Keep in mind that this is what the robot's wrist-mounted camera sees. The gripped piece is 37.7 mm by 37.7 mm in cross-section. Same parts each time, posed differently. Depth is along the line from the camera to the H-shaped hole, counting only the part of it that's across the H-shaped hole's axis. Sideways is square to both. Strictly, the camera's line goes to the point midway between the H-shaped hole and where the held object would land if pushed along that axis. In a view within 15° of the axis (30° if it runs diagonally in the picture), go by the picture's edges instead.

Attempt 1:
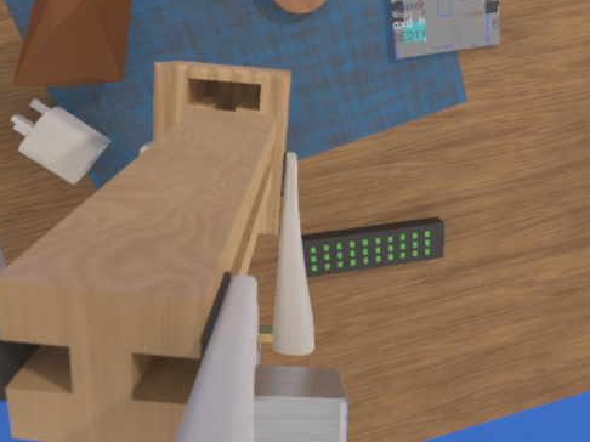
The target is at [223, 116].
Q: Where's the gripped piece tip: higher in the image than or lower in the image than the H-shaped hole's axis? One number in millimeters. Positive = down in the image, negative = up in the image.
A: 11.6
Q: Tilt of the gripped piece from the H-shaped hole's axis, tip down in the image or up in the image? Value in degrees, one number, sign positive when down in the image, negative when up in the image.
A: -5.9
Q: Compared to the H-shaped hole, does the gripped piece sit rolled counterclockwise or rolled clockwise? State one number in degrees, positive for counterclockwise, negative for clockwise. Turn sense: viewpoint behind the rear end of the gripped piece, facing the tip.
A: -1.1
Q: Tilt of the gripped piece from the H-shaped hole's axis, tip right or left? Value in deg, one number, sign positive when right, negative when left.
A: 2.8
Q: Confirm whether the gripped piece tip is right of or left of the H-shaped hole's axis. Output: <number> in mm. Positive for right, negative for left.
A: 10.1
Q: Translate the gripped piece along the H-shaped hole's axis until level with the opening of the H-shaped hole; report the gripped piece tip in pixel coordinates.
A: [242, 137]

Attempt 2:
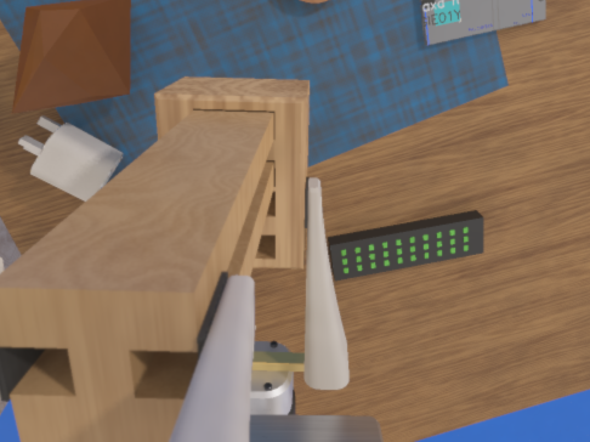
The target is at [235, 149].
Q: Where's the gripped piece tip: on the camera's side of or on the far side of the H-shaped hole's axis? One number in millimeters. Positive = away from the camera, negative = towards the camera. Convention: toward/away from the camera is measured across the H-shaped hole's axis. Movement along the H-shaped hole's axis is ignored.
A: 0.0
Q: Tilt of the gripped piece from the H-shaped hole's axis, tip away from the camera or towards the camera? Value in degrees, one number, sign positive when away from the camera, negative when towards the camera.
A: 0.0
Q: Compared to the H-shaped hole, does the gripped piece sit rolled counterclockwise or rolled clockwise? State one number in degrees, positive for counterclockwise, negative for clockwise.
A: 0.0
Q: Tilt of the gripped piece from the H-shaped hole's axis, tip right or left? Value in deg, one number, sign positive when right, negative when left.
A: 0.0
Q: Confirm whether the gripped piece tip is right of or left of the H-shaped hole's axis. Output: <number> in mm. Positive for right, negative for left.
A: 0.0
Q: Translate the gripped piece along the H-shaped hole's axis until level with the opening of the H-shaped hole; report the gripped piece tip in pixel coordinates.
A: [235, 149]

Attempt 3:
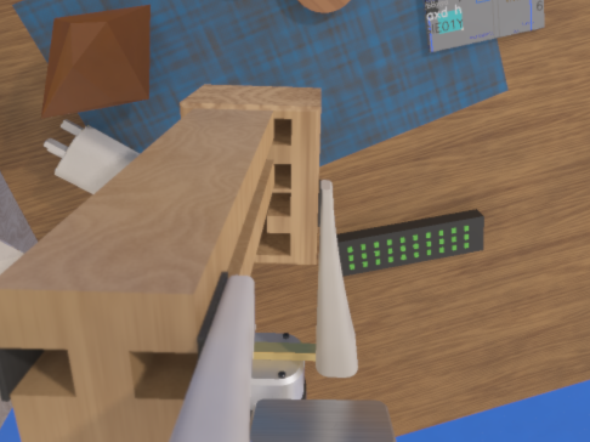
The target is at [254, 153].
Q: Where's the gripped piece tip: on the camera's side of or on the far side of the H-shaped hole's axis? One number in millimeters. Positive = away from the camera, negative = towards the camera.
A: -4.8
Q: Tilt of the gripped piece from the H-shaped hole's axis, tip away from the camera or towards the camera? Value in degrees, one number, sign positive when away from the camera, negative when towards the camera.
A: -0.1
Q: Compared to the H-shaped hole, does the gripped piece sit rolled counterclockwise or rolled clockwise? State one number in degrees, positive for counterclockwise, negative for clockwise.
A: 0.1
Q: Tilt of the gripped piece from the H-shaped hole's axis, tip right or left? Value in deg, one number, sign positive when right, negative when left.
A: 0.0
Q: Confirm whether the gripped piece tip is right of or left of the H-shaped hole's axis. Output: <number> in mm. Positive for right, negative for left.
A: -10.0
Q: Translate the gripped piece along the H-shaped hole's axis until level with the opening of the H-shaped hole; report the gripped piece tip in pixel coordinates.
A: [240, 137]

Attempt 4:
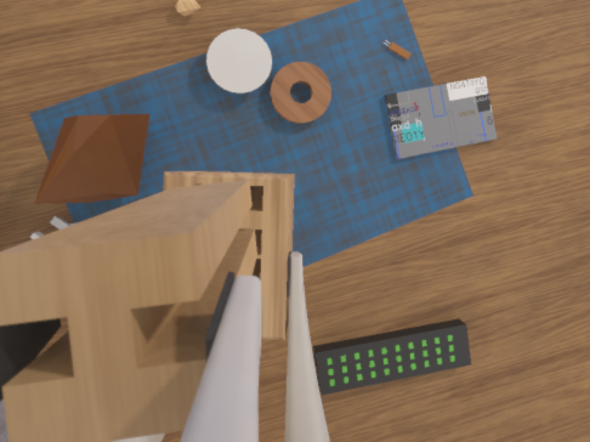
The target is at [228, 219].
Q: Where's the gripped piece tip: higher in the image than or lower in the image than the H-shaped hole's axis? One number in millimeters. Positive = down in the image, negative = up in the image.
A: -2.8
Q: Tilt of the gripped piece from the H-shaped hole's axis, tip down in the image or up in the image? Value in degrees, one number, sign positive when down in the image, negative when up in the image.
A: -2.4
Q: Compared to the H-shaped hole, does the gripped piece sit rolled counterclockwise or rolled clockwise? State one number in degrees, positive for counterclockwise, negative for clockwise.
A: 7.7
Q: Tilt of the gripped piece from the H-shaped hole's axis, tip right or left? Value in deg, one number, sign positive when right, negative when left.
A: -4.1
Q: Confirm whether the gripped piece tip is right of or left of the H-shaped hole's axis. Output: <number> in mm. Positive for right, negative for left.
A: 0.1
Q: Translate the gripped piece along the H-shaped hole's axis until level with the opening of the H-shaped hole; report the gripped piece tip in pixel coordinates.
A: [228, 214]

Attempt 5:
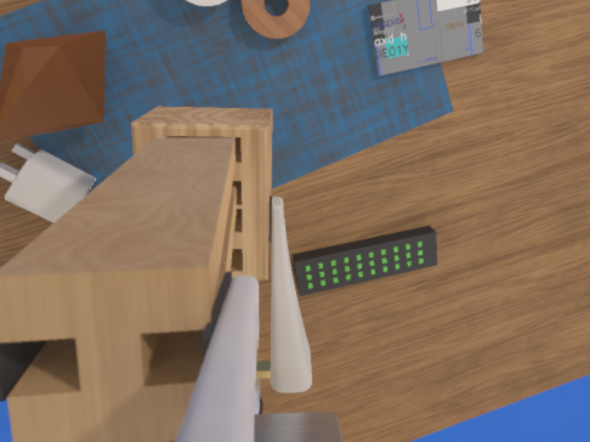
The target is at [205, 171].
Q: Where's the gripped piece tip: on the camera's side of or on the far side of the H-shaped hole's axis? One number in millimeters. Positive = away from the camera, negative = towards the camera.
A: -4.7
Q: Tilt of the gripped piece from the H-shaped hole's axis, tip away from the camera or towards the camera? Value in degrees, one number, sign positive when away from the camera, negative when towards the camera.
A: 5.2
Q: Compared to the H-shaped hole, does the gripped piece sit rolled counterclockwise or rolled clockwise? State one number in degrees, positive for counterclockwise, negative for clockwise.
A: 0.4
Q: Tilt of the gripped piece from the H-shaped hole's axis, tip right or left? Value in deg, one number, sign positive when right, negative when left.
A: -2.1
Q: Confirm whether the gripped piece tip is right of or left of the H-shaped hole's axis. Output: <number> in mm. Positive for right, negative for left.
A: -2.8
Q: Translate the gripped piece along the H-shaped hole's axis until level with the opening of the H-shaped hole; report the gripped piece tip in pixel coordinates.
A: [204, 161]

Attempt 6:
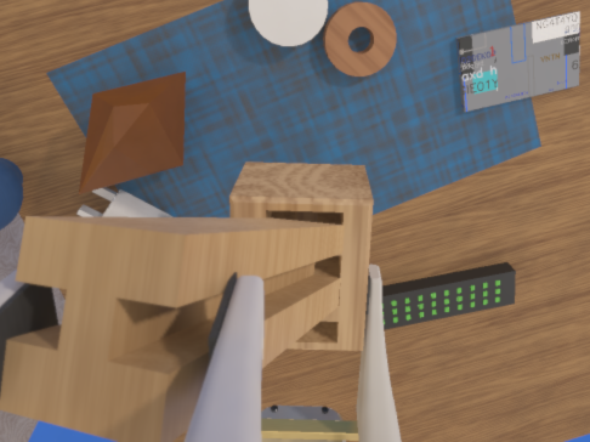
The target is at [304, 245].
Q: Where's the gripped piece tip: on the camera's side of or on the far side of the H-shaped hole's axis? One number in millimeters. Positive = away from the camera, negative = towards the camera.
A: -0.2
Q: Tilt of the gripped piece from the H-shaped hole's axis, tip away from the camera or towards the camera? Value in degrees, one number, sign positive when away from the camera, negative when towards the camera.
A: 25.4
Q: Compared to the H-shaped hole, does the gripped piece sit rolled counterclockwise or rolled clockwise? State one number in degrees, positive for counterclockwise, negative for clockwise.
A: 0.0
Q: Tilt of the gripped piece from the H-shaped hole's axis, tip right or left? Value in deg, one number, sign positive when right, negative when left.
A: 16.9
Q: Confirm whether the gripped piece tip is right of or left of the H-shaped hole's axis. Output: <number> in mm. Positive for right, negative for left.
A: 0.2
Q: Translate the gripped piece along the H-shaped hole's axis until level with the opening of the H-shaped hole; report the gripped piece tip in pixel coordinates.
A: [304, 245]

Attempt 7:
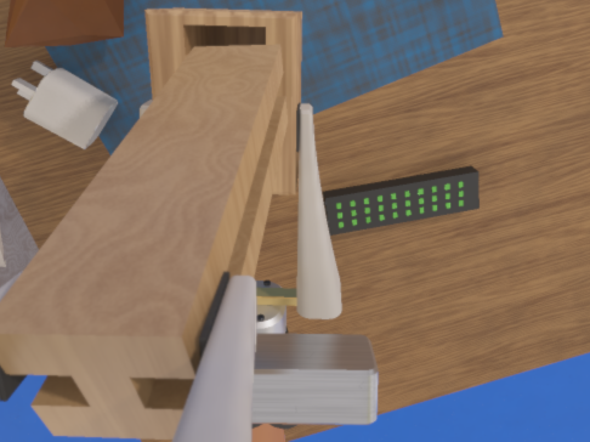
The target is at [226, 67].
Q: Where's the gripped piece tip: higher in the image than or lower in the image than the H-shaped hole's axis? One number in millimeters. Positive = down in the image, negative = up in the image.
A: 5.9
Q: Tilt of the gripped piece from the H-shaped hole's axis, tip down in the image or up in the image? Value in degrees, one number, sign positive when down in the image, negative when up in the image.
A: -15.7
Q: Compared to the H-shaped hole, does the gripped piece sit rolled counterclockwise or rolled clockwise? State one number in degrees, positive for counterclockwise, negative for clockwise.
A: 3.8
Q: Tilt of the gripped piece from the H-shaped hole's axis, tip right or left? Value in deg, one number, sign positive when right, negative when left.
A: 2.6
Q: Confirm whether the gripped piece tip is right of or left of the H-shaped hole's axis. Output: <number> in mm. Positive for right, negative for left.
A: 10.8
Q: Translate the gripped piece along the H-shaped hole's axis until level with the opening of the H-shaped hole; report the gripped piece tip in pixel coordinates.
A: [249, 79]

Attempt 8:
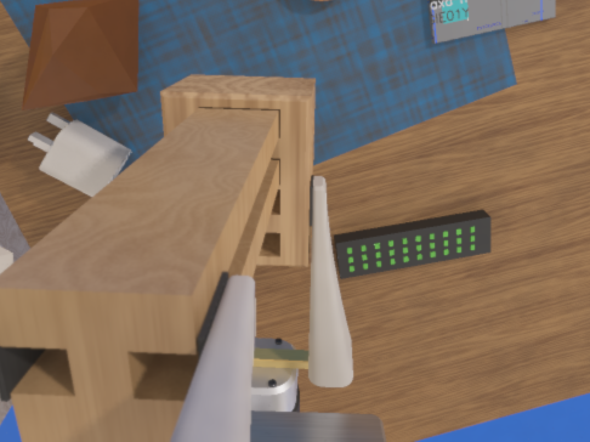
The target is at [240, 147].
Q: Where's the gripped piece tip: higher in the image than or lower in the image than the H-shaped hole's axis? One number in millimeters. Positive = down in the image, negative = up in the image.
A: -0.4
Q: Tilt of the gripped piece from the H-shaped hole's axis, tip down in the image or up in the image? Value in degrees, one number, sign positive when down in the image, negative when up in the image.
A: -0.2
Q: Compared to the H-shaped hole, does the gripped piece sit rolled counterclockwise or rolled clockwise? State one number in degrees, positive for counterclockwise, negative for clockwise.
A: 0.0
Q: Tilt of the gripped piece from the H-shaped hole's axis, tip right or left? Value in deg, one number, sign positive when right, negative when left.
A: 0.0
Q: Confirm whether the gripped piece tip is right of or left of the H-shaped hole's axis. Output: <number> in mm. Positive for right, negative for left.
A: 0.2
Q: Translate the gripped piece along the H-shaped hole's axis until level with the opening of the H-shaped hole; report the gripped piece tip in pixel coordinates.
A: [240, 146]
